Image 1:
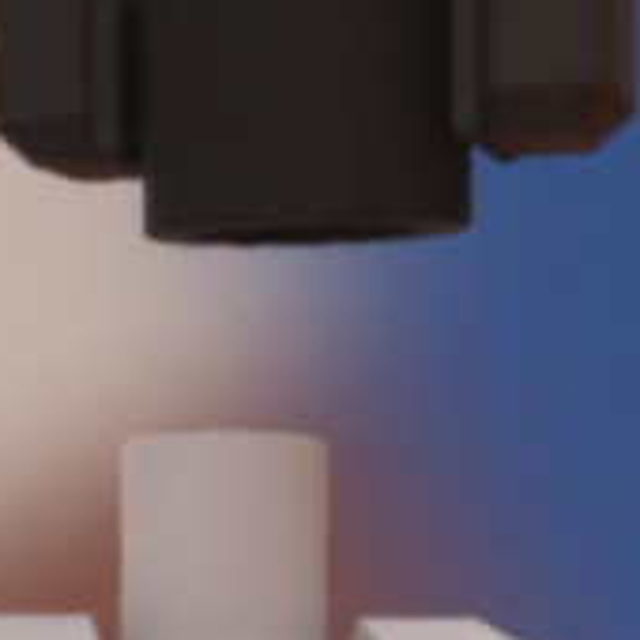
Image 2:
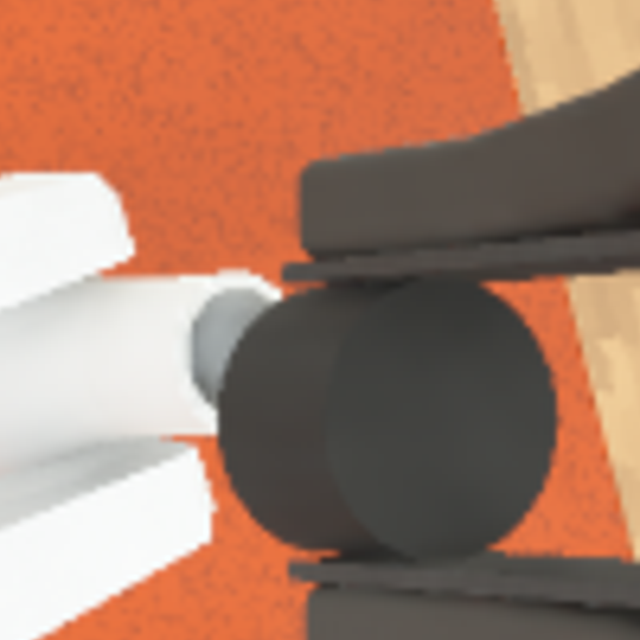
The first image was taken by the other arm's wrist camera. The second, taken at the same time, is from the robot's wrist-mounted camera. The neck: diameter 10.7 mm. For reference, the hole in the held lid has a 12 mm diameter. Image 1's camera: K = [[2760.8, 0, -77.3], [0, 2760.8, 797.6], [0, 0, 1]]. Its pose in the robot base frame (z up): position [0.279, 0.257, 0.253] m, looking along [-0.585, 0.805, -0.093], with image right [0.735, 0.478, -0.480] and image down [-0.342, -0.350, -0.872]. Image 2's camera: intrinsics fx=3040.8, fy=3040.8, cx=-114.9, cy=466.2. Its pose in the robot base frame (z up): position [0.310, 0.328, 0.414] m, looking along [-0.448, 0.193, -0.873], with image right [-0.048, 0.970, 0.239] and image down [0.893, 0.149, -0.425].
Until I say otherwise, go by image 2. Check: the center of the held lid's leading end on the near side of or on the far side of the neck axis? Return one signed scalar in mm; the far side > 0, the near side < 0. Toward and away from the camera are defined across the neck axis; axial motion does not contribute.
-1.5

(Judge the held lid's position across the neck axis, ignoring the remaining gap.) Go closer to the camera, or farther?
Farther.

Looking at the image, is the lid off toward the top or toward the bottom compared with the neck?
It's off toward the bottom of the image.

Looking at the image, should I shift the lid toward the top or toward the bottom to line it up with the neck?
Shift it toward the top of the image.

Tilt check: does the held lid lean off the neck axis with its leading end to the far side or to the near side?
far side

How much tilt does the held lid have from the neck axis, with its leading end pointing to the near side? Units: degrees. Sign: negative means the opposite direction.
-6.1
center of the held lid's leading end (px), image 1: (306, 234)
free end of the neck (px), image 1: (224, 443)
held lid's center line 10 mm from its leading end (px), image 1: (305, 35)
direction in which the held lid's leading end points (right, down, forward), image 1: [0.02, 0.99, 0.12]
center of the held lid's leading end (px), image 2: (328, 420)
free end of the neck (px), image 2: (241, 353)
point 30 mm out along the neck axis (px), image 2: (566, 337)
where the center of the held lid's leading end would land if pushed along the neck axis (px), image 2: (225, 422)
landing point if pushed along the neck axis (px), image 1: (303, 437)

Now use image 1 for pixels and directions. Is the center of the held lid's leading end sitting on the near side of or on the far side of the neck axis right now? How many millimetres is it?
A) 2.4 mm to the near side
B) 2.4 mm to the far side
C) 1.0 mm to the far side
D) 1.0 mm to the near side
A

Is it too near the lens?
Yes
